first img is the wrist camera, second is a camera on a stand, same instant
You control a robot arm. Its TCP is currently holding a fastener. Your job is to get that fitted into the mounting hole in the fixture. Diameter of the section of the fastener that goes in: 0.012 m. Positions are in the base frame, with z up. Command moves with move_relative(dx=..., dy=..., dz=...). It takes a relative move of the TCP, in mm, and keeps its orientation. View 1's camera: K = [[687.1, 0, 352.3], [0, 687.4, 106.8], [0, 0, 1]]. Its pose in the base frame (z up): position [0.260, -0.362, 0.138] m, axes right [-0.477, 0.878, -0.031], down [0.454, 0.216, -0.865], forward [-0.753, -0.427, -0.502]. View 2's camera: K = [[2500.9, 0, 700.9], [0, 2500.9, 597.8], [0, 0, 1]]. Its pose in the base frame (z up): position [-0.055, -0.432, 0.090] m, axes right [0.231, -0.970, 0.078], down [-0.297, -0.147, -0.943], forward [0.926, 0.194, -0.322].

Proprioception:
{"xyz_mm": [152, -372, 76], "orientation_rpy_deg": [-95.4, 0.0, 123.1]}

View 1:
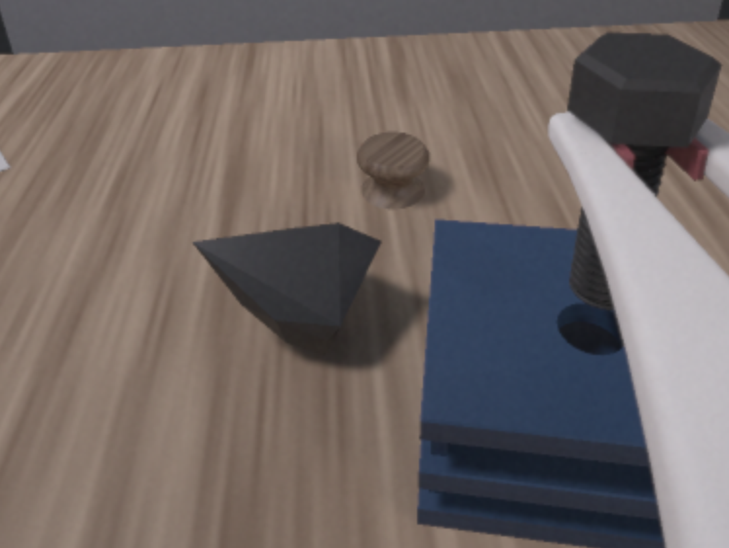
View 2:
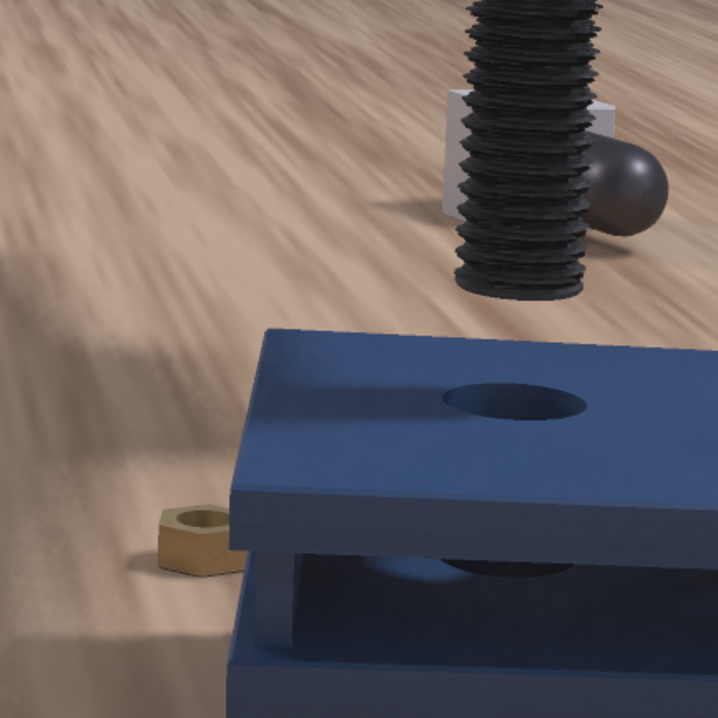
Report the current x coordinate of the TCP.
152 mm
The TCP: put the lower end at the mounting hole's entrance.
move_relative(dx=0, dy=0, dz=-11)
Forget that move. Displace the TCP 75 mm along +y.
move_relative(dx=0, dy=75, dz=0)
